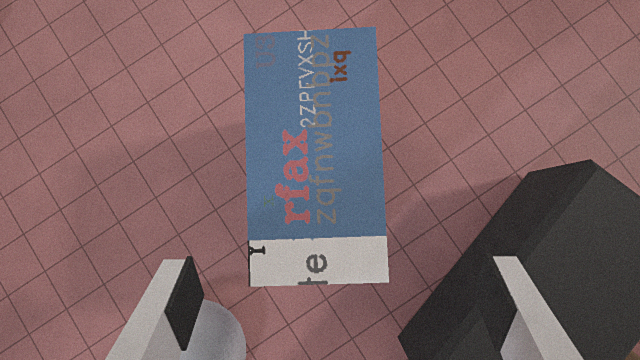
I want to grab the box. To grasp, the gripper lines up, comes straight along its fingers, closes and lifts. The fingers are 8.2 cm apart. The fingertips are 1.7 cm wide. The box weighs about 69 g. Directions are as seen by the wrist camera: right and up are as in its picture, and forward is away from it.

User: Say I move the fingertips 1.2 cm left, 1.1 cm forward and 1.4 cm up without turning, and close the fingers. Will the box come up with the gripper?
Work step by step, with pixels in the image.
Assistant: Open fingertips: [172, 223] and [427, 220]
Their height above the table: 7.9 cm
Way in: clear.
The fingers overlap it by 2.1 cm from their tips.
Width at the pads: 4.0 cm
Once gripped, the pads press on it head-on.
Weight: about 69 g
Center of mass: [320, 170]
The pads can hold that.
Answer: Yes

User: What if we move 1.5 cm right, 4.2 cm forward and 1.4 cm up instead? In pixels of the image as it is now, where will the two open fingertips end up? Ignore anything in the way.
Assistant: [267, 214] and [472, 211]

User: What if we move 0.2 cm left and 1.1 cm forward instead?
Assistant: [204, 267] and [459, 265]

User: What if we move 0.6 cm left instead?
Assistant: [179, 275] and [458, 273]

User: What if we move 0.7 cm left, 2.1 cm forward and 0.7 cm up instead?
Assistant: [198, 239] and [434, 237]

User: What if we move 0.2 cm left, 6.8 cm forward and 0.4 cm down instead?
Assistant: [240, 247] and [413, 245]

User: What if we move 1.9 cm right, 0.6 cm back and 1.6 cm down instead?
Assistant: [260, 338] and [559, 338]
